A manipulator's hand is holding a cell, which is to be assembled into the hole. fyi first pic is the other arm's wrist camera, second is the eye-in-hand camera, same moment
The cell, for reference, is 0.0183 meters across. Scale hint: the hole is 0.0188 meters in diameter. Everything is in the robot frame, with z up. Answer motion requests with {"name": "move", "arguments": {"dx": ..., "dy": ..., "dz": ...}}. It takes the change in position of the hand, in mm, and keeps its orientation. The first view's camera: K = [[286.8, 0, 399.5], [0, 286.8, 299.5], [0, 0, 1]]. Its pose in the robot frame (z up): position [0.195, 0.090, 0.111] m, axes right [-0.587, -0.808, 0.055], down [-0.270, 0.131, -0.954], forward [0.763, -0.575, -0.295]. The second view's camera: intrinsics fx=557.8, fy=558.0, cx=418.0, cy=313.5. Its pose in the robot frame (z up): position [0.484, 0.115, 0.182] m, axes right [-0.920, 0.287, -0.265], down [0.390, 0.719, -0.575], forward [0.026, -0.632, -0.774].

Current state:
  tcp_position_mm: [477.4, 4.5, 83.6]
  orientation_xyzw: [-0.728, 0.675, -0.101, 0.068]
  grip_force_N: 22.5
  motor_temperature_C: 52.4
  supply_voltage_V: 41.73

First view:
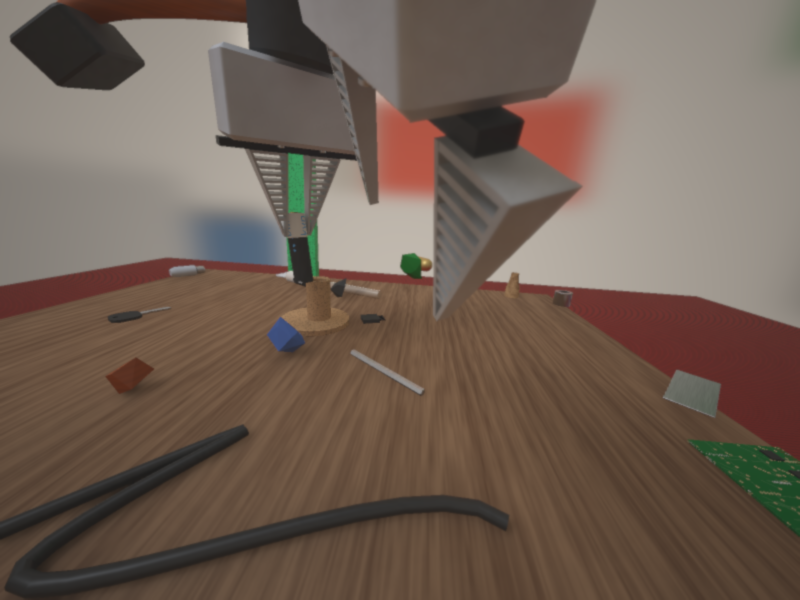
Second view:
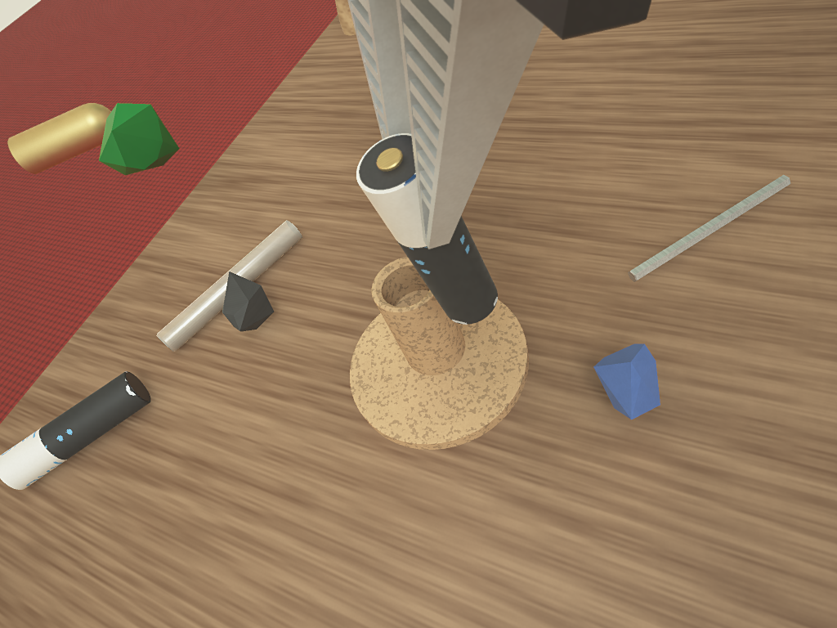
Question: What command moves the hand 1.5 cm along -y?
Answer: {"name": "move", "arguments": {"dx": 0.0, "dy": -15.0, "dz": 0.0}}
